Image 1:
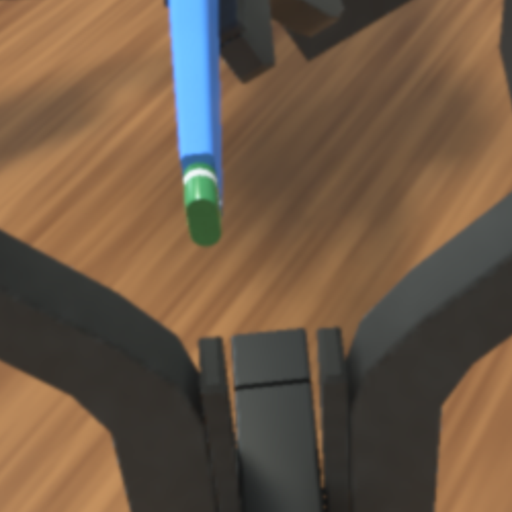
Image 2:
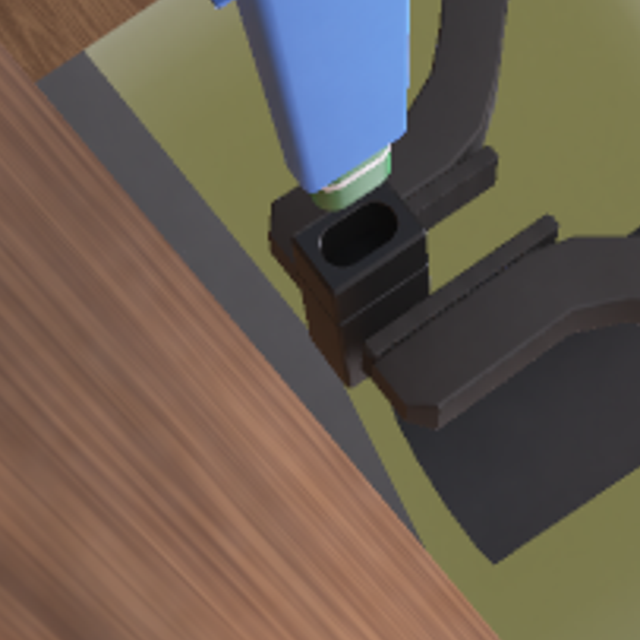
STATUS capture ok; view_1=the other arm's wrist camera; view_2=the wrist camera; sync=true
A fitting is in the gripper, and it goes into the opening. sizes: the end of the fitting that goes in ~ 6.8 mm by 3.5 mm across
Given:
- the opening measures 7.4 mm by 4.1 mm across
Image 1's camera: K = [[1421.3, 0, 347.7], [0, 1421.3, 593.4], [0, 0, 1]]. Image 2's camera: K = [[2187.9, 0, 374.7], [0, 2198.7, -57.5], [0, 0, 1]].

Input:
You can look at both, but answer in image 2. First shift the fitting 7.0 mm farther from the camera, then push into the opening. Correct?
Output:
Yes. It's already straight, so go ahead.
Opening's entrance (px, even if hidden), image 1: (273, 368)
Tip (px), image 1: (203, 223)
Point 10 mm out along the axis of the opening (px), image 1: (267, 295)
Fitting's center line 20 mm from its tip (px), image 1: (198, 108)
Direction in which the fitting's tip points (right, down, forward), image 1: [0.09, 0.81, -0.58]
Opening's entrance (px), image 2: (358, 233)
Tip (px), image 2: (350, 179)
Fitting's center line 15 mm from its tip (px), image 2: (338, 87)
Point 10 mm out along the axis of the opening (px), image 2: (351, 184)
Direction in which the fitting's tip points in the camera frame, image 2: [0.05, 0.52, 0.85]
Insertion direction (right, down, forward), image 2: [0.05, 0.52, 0.85]
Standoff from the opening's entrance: 25.7 mm
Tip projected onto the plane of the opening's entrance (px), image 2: (368, 308)
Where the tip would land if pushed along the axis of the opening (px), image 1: (212, 398)
